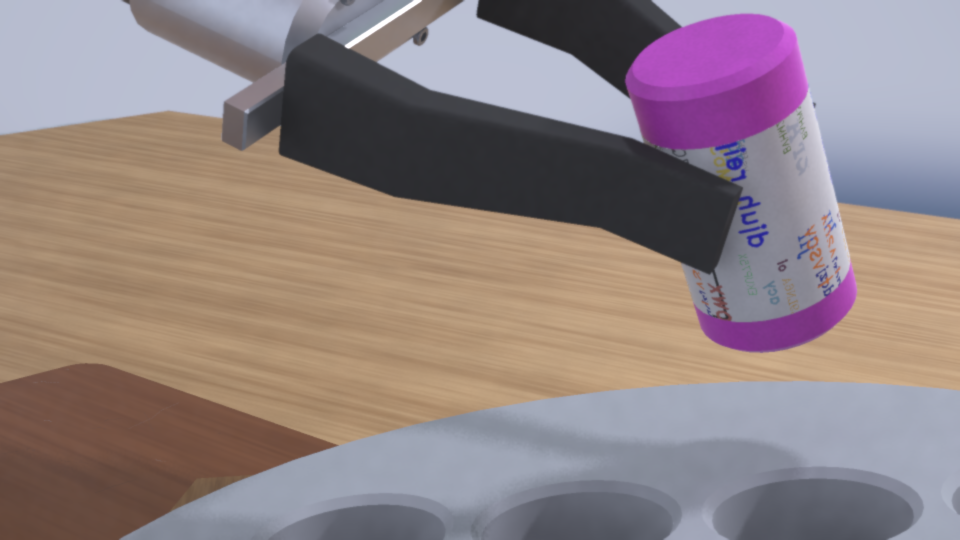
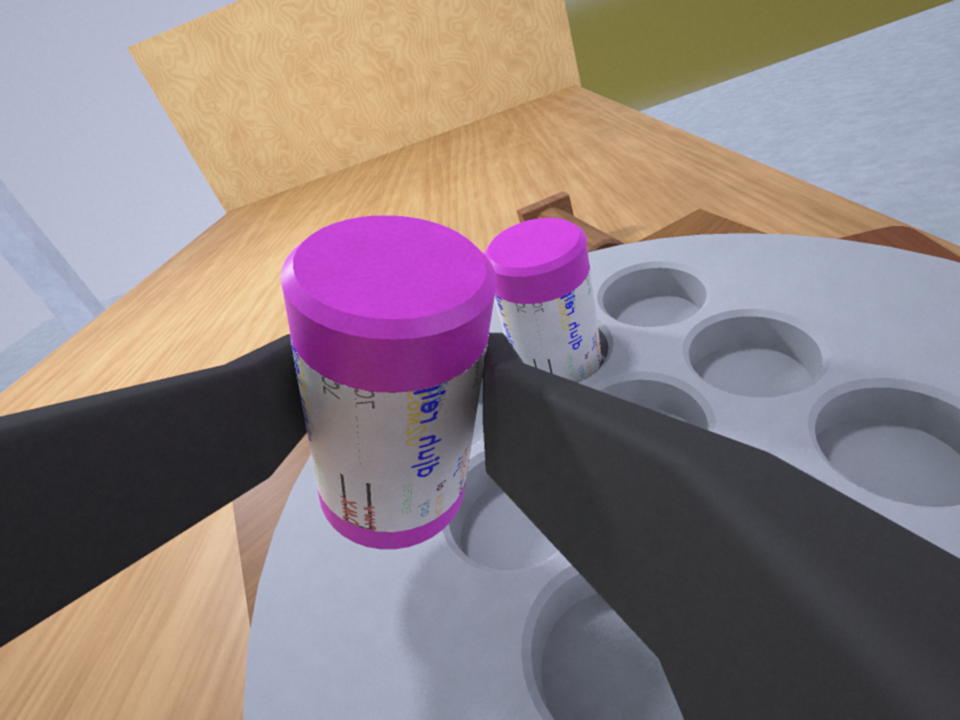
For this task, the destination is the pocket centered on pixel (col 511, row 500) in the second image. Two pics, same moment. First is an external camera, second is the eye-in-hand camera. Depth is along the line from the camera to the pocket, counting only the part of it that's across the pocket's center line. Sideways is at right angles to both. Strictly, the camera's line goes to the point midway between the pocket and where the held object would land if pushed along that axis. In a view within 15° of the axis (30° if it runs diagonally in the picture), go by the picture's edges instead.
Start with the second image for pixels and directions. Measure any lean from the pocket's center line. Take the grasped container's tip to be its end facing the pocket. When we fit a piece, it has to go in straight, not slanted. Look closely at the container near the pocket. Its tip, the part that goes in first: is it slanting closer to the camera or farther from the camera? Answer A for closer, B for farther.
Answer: B
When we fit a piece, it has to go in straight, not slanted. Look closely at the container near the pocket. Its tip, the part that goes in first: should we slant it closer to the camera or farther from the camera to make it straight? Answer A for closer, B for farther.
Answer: A
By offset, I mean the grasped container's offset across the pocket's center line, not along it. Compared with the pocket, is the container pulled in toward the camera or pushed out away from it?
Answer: Pulled in
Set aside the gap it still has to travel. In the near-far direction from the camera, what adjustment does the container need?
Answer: Move it farther from the camera.
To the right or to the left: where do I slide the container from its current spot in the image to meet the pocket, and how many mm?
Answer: To the right, 26.6 mm
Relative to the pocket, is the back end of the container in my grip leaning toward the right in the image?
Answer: Yes
